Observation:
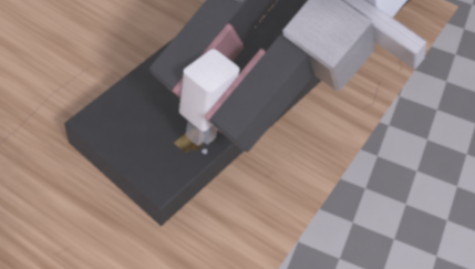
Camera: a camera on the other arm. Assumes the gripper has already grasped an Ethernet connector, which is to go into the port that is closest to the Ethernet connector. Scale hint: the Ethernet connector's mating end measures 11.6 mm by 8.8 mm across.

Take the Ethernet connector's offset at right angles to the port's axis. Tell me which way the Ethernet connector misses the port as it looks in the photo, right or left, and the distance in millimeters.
Right, 5 millimeters
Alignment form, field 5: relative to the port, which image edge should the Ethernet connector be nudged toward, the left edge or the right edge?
Left edge
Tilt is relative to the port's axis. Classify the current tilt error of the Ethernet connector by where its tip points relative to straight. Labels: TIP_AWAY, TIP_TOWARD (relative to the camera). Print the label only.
TIP_TOWARD
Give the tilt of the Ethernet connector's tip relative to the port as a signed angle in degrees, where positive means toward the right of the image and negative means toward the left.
-3°
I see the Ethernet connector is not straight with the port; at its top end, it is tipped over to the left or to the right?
It is tipped to the right.
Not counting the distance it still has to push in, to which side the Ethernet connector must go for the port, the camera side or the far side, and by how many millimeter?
To the far side, 3 mm.
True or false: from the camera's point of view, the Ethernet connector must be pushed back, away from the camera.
True
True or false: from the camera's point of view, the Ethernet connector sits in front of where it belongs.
True
